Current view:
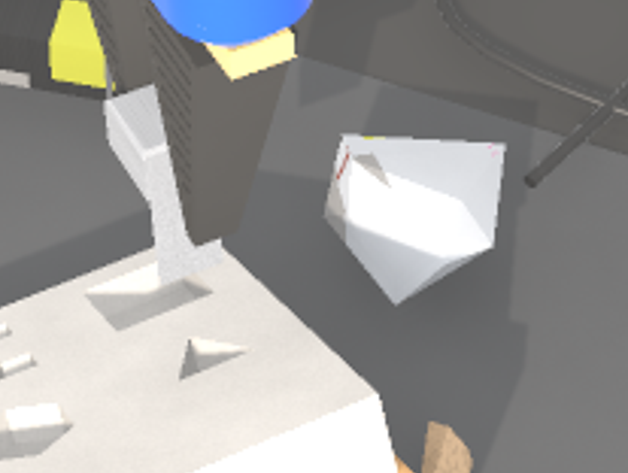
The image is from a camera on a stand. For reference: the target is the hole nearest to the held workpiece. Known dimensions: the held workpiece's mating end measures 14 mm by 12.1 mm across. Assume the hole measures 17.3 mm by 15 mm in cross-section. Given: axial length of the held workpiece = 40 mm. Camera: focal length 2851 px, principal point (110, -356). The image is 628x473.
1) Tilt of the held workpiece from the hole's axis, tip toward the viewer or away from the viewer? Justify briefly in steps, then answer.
If it were straight, the held workpiece would be seen about 64° from end-on
It's seen about 46° from end-on
Its tail end leans 64 - 46 = 18° toward the viewer, so its tip points away from the viewer
=> Away
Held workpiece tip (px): (183, 261)
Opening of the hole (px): (207, 355)
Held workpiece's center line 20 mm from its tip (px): (175, 187)
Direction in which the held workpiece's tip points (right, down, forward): [0.09, 0.85, 0.52]
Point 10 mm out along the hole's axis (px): (196, 312)
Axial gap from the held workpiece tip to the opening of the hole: 22.2 mm
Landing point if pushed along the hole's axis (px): (208, 358)
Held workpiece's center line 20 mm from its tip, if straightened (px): (160, 172)
